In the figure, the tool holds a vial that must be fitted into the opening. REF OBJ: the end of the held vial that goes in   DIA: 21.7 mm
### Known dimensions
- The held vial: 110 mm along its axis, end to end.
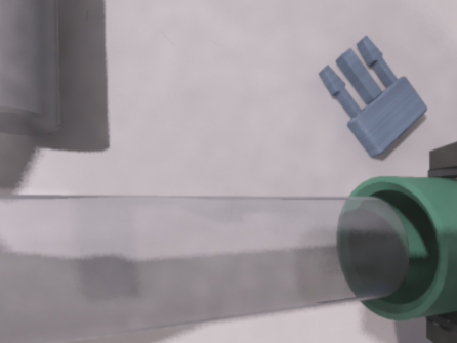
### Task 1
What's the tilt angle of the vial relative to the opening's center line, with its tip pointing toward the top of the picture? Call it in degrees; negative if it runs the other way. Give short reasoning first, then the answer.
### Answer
Tip at (371, 246)
50 mm back along its center line: (122, 262)
If it were straight, that would be at (122, 262)
The difference has a component of 0.2 px toward the top of the picture
At about 6.29 px/mm, that's 0.2 / 6.29 = 0.0 mm
Its rear end leans asin(0.0 / 50) = 0° that way
Answer: 0
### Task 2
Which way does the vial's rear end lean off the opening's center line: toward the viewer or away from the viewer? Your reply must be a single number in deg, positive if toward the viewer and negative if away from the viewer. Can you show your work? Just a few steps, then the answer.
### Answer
If it were straight, the vial would be seen about 48° from end-on
It's seen about 48° from end-on
Its rear end leans 48 - 48 = 0°
Answer: 0
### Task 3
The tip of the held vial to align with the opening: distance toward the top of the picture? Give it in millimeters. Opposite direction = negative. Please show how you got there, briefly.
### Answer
Tip at (371, 246), opening at (379, 246)
Gap along the axis ≈ 2.5 mm
Pushed straight in, it lands at (379, 245)
Its miss has a component of 1.0 px toward the top of the picture
Scale that way ≈ 4.57 px/mm
Offset = 1.0 / 4.57 = 0.2 mm
Answer: -0.2
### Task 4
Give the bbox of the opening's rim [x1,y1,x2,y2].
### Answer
[343, 190, 431, 305]
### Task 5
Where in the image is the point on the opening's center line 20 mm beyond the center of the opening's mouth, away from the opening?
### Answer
(300, 251)
